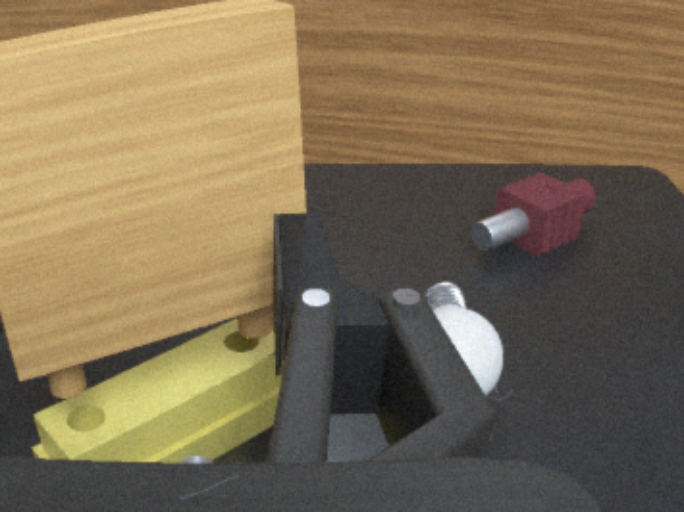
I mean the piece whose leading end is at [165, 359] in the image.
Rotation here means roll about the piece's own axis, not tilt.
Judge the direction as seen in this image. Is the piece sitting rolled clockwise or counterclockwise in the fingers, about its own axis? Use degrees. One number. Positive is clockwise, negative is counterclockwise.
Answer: -25.2
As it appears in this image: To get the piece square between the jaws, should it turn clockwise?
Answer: yes
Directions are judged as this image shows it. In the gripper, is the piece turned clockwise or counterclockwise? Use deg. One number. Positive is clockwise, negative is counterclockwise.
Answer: -25.2
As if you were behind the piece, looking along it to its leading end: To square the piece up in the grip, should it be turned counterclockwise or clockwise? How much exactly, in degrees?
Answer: clockwise, 25.2 degrees
